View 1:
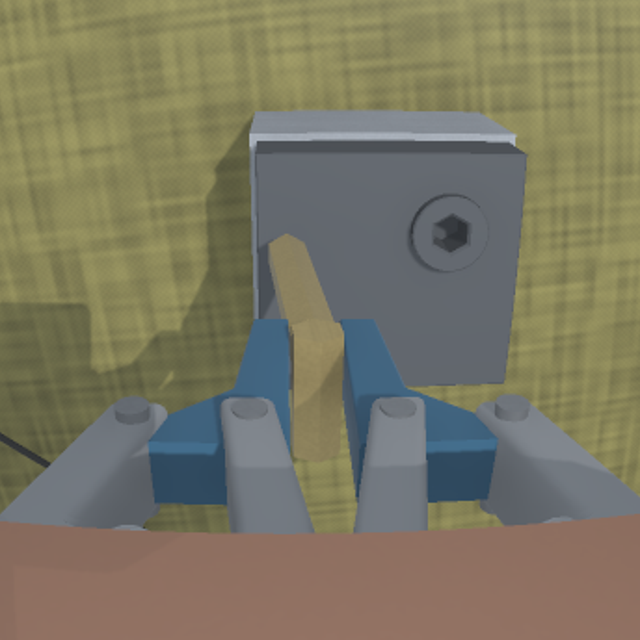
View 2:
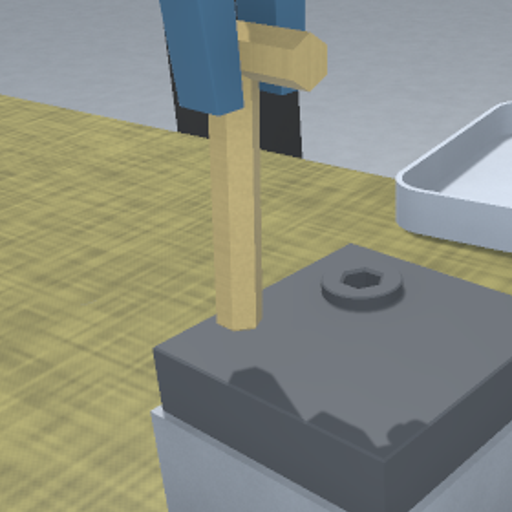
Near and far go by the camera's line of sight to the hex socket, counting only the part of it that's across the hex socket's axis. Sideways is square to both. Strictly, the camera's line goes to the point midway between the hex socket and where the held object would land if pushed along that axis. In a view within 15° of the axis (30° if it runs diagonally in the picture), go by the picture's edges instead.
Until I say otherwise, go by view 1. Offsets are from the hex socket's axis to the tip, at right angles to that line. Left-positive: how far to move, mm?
-37 mm
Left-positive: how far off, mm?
37 mm
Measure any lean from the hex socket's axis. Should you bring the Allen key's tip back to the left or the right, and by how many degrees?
The right, 5°
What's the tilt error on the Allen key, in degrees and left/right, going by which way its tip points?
5° left
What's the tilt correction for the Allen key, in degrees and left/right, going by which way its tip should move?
5° right
